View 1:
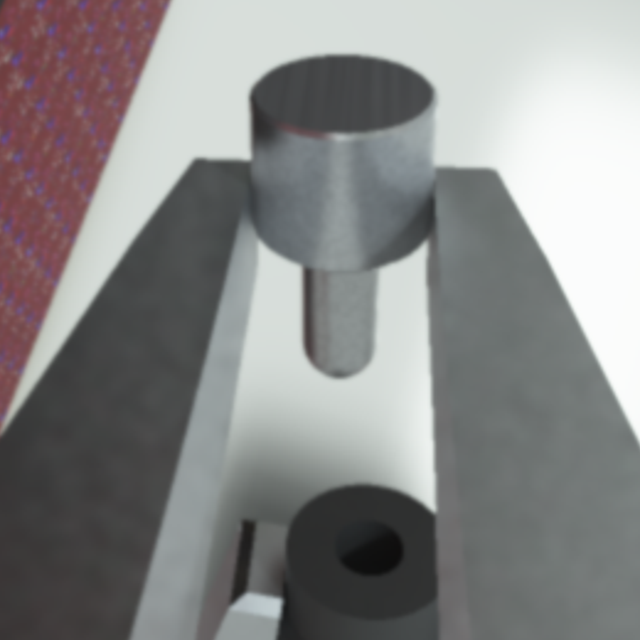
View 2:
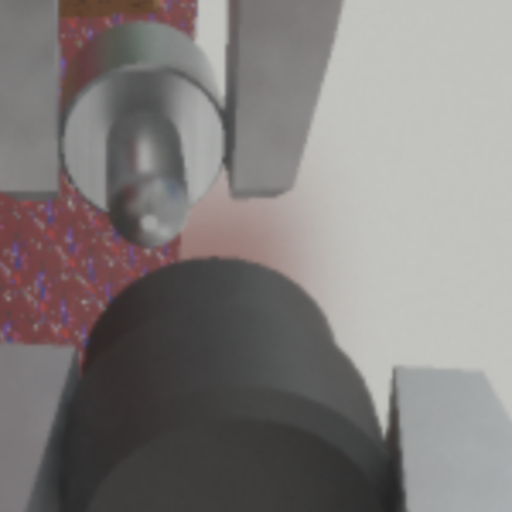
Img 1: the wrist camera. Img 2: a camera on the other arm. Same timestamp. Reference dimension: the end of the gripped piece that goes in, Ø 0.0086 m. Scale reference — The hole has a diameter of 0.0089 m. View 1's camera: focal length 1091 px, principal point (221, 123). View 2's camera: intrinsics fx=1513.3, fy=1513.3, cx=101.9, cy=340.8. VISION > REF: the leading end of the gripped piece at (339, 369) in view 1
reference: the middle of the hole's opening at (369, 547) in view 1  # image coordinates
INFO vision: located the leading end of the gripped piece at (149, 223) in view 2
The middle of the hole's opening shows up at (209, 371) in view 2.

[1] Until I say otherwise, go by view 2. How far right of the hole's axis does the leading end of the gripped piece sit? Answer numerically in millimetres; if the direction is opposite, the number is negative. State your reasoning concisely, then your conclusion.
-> Tip at (149, 223), hole at (209, 371)
Gap along the axis ≈ 29.2 mm
Pushed straight in, it lands at (160, 371)
Its miss has a component of 49.2 px left
Scale that way ≈ 11.93 px/mm
Offset = 49.2 / 11.93 = 4.1 mm
So: -4.1
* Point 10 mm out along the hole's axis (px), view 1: (371, 491)
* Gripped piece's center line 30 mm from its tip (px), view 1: (342, 144)
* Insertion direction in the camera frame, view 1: [0.04, 0.88, 0.47]
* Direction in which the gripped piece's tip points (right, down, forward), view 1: [0.04, 0.88, 0.47]
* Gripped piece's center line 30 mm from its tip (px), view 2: (141, 114)
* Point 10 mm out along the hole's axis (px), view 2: (202, 314)
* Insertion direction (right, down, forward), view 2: [0.00, 0.49, -0.87]
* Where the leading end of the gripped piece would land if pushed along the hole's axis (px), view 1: (336, 544)

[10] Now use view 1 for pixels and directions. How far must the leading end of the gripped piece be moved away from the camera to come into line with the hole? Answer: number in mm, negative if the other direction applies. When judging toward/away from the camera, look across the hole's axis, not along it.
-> 0.0

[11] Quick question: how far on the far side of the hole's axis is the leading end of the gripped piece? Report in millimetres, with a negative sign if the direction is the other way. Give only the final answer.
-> 0.0
